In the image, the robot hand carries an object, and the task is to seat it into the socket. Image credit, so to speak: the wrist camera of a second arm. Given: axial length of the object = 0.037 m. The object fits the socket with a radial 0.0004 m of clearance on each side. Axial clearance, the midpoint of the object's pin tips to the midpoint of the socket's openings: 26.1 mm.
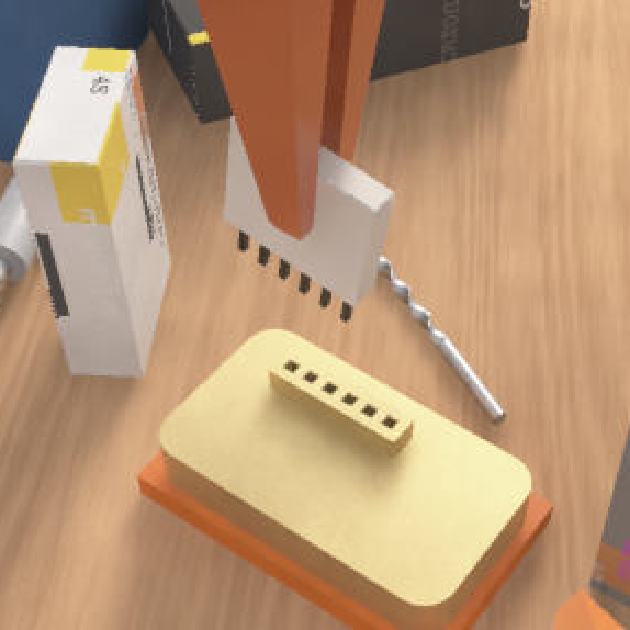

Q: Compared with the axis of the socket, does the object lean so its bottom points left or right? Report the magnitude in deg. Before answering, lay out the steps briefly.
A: Bottom at (293, 283)
10 mm back along its center line: (298, 251)
If it were straight, that would be at (291, 247)
The difference has a component of 7.0 px right
At about 5.3 px/mm, that's 7.0 / 5.3 = 1.3 mm
Its top leans asin(1.3 / 10) = 7° that way, so its bottom points left
Final answer: 7° left

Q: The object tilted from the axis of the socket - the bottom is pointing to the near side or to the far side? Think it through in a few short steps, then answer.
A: If it were straight, the object would be seen about 43° from end-on
It's seen about 38° from end-on
Its top leans 43 - 38 = 5° to the near side, so its bottom points to the far side
Final answer: Far side

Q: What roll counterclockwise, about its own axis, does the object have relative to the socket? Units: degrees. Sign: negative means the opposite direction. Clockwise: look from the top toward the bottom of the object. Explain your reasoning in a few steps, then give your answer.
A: Across its bottom, its midline runs from (240, 246) to (348, 320)
Matched to the socket, that would run from (240, 246) to (348, 320)
So it's rolled about 0°
Final answer: 0

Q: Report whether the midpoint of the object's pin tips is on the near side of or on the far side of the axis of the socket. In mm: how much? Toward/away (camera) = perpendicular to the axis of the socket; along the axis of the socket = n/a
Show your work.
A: Bottom at (293, 283), socket at (340, 393)
Gap along the axis ≈ 26.1 mm
Pushed straight in, it lands at (299, 367)
Its miss has a component of 27.8 px to the far side
Scale that way ≈ 3.7 px/mm
Offset = 27.8 / 3.7 = 7.5 mm
Final answer: 7.5 mm to the far side
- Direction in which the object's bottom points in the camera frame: [-0.19, 0.56, 0.80]
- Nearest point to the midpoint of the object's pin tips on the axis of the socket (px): (337, 309)
